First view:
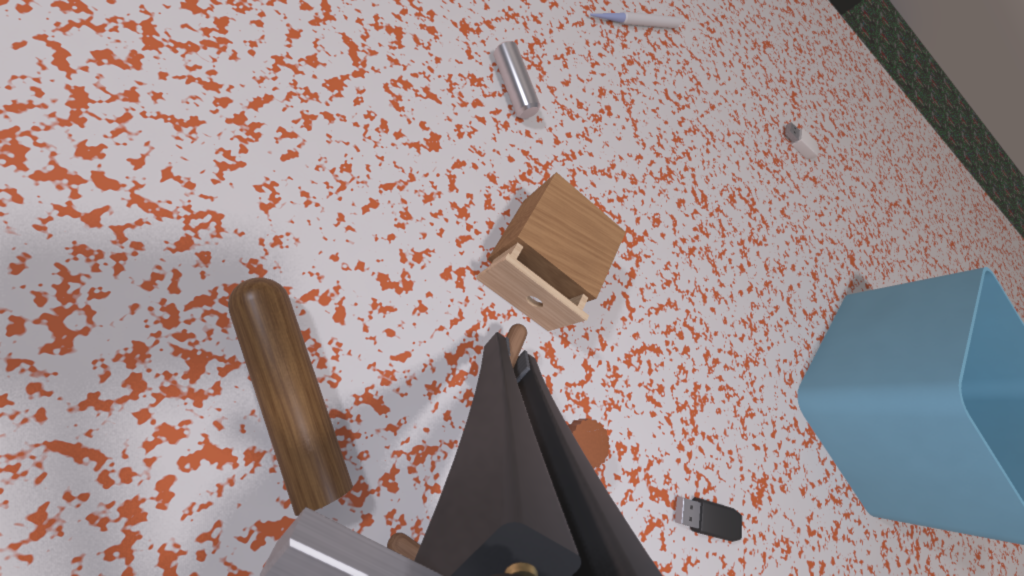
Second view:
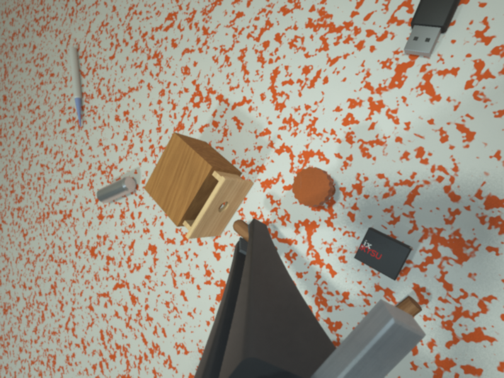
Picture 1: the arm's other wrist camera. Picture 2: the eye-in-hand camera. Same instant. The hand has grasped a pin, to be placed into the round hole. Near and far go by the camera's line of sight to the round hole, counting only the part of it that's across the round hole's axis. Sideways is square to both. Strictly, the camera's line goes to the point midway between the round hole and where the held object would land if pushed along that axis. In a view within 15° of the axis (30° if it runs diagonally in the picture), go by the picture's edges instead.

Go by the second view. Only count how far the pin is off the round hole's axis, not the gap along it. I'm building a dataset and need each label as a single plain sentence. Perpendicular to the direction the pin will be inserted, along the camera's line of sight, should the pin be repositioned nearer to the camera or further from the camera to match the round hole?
It should be repositioned further from the camera.
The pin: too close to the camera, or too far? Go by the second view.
Too close
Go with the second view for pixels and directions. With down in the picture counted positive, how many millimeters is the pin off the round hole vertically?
2 mm
